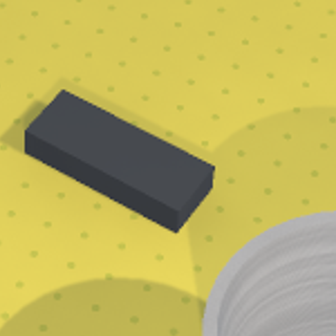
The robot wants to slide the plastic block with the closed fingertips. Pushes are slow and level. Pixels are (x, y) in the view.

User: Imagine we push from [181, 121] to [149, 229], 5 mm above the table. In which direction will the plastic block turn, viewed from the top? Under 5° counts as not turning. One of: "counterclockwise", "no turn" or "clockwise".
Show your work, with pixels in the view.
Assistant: In the view, it goes mostly down.
The center of mass is at [118, 159].
The push's line passes right of the center of mass.
Pushing down, right of the center of mass, turns it clockwise.
Answer: clockwise
